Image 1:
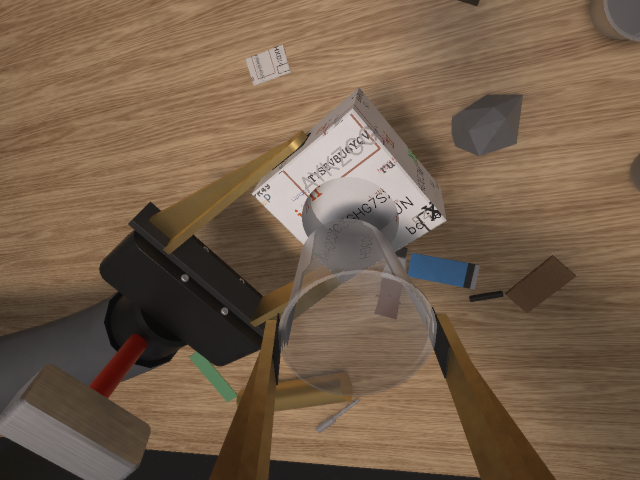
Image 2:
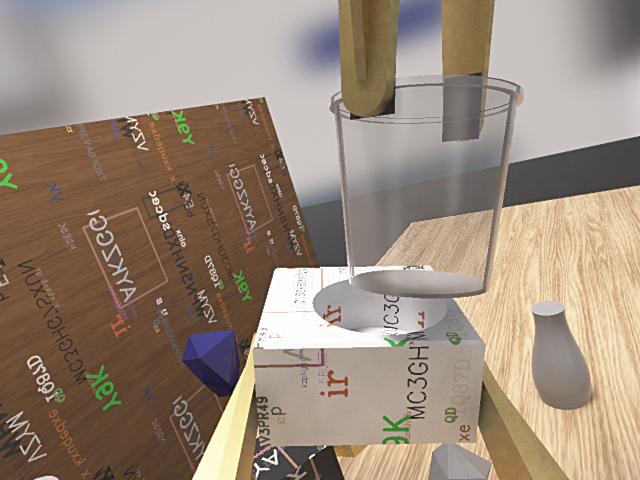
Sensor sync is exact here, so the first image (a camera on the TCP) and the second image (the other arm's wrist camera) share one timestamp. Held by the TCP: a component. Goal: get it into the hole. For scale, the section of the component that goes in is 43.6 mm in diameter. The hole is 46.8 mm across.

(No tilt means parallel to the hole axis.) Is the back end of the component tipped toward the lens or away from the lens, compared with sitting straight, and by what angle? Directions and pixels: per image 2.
Away from the lens, 11.7°

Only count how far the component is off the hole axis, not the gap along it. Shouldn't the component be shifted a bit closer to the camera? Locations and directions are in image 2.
No

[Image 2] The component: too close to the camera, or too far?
Too close

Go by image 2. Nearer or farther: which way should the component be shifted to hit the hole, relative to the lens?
Farther

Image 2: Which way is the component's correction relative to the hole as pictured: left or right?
Left

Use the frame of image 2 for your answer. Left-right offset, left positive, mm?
-12.7 mm
